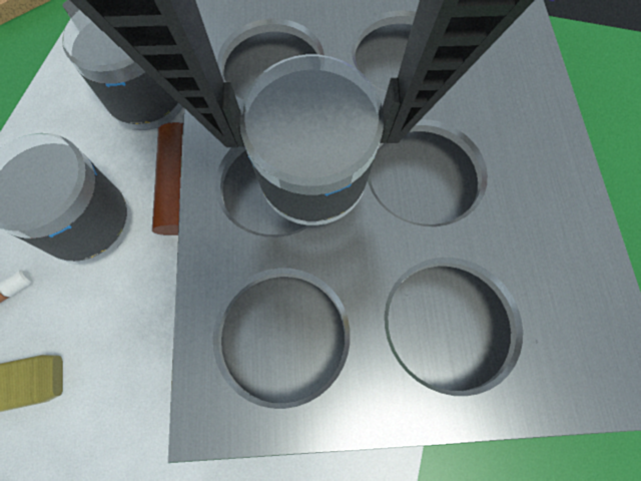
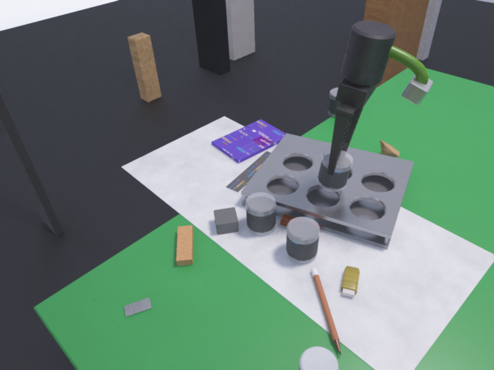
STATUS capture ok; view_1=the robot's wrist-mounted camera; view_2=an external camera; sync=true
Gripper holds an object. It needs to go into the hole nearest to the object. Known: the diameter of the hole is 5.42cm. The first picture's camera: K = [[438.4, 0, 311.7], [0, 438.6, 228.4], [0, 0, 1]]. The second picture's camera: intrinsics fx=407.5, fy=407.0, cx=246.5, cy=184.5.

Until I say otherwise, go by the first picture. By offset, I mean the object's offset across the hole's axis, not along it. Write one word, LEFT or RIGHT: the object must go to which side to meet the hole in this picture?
LEFT
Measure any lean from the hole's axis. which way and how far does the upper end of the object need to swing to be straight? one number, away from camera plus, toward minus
+7°
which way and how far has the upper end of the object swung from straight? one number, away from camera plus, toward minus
-7°
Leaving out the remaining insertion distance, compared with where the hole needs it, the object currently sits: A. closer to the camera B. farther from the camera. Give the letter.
A
